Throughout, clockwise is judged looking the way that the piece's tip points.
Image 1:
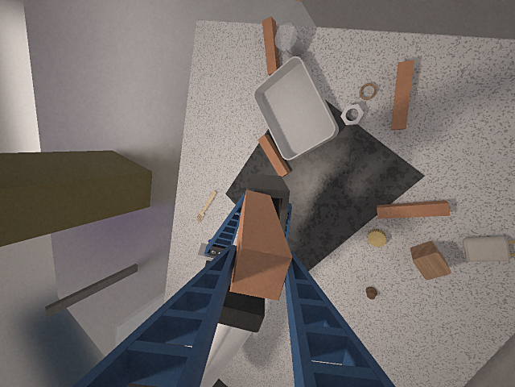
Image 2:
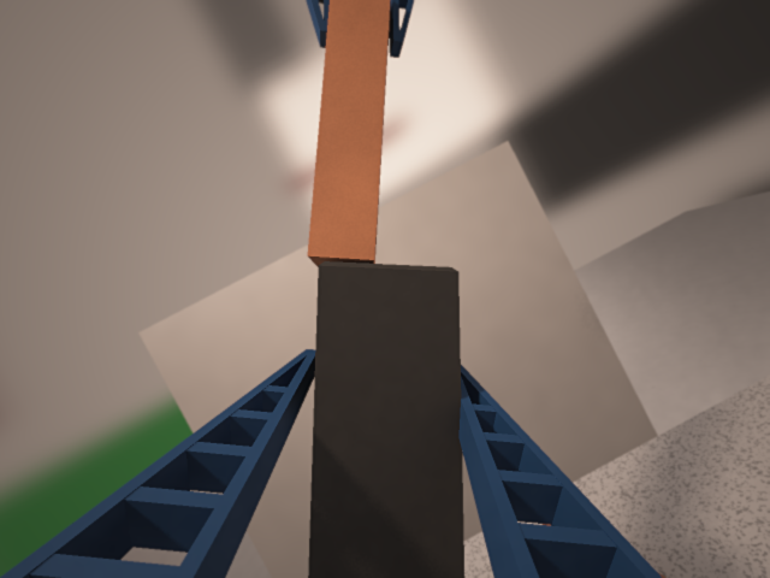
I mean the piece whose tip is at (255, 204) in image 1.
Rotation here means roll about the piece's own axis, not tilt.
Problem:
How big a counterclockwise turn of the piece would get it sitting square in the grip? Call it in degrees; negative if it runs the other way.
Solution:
+9.4

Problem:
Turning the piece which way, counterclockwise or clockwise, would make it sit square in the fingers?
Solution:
Counterclockwise
